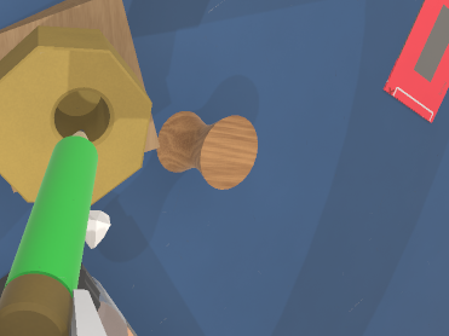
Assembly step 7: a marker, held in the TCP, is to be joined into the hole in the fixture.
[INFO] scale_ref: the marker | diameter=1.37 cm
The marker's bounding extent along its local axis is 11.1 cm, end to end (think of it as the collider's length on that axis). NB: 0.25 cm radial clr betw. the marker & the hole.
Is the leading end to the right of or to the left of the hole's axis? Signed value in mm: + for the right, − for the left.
-0.9
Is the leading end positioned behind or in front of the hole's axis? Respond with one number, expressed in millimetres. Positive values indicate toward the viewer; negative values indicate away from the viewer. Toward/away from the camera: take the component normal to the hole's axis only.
-3.0
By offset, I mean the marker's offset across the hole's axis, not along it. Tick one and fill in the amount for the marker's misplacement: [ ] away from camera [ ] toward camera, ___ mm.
Away from camera, 3.0 mm
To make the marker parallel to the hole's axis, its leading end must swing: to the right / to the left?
left
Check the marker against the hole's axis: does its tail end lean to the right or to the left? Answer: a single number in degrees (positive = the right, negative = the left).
-8
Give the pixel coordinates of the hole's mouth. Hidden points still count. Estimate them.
(82, 119)
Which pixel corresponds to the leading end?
(81, 131)
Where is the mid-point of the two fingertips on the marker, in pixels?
(34, 305)
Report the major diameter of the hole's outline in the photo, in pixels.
56 px
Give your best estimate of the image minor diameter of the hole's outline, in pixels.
53 px
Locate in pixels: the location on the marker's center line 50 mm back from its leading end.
(65, 193)
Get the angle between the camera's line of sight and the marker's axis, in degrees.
19°
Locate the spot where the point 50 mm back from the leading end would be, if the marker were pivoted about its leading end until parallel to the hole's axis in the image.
(93, 193)
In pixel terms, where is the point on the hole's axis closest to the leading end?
(82, 122)
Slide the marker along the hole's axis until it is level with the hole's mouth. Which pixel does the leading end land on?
(81, 128)
